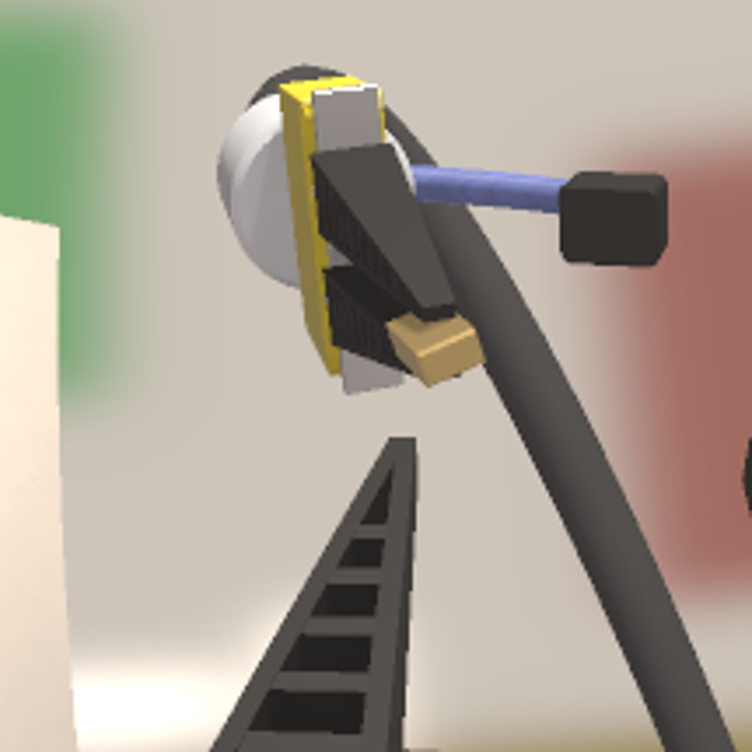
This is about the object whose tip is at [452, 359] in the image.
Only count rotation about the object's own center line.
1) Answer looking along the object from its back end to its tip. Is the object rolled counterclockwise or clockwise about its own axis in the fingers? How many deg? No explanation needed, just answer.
clockwise, 14 degrees
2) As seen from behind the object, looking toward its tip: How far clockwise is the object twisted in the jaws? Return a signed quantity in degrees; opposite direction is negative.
14
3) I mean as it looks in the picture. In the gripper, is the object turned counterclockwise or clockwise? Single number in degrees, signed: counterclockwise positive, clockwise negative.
14
